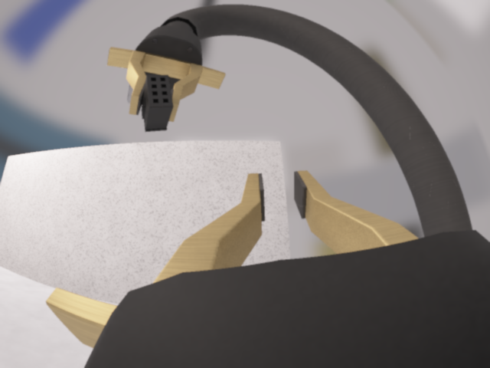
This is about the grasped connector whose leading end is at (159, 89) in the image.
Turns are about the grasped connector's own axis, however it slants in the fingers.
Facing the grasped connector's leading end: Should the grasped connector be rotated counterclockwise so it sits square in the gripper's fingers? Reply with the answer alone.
no

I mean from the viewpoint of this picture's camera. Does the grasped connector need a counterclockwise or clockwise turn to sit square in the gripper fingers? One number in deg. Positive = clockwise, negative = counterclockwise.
16.6

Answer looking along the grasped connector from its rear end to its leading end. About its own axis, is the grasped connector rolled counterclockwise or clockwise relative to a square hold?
clockwise

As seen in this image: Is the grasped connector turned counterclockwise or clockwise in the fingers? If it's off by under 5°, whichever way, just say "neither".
counterclockwise
